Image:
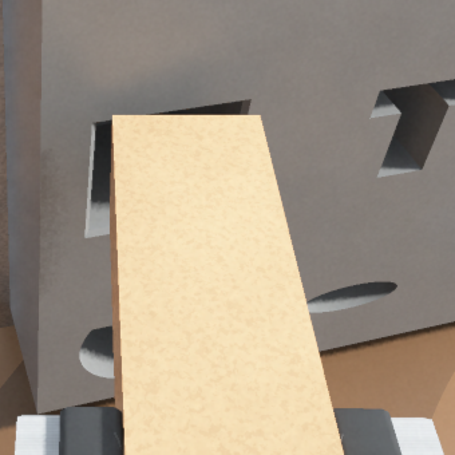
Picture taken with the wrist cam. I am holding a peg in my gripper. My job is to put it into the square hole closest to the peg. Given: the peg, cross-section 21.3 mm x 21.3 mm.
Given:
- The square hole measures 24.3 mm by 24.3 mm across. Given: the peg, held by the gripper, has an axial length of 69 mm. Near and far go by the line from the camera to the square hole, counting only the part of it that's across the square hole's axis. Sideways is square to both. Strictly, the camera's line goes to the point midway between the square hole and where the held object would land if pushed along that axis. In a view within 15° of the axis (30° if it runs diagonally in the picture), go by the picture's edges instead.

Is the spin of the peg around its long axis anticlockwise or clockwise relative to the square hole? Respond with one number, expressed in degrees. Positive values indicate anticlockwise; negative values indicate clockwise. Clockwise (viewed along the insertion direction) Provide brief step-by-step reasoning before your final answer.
Across its tip, its midline runs from [117, 164] to [242, 164]
Matched to the square hole, that would run from [117, 162] to [242, 166]
So it's rolled about 2° anticlockwise
Answer: 2
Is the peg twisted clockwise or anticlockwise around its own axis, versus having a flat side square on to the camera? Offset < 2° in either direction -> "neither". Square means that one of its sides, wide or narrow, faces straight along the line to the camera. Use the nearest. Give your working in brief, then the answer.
Across its tip, its midline runs from [117, 164] to [242, 164]
Square to the camera, that would run from [118, 171] to [242, 156]
So it's rolled about 9° clockwise
Answer: clockwise
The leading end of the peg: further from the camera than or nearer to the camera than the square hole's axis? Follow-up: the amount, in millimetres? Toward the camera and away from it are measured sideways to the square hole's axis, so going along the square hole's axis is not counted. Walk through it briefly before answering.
Tip at [180, 164], square hole at [164, 171]
Gap along the axis ≈ 5.8 mm
Pushed straight in, it lands at [167, 140]
Its miss has a component of 27.0 px nearer to the camera
Scale that way ≈ 4.16 px/mm
Offset = 27.0 / 4.16 = 6.5 mm
Answer: nearer, 6.5 mm
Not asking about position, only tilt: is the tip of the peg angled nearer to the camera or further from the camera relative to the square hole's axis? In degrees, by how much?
further, 8°
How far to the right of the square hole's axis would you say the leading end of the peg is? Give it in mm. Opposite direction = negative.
2.7
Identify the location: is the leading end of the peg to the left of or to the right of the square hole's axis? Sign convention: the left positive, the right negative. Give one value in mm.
-2.7
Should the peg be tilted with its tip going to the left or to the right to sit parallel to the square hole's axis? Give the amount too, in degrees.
left, 14°
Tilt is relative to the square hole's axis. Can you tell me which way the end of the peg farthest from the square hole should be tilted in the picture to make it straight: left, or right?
Right
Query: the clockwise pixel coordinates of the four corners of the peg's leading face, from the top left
[119, 116], [250, 116], [235, 208], [116, 208]
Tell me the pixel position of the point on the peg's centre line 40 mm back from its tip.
[208, 393]
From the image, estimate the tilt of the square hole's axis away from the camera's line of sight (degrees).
49°
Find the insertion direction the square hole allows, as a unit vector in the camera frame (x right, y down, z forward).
[-0.26, -0.64, 0.72]
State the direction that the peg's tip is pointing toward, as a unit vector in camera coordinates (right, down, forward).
[0.01, -0.65, 0.76]
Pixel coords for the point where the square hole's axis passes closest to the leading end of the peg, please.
[176, 196]
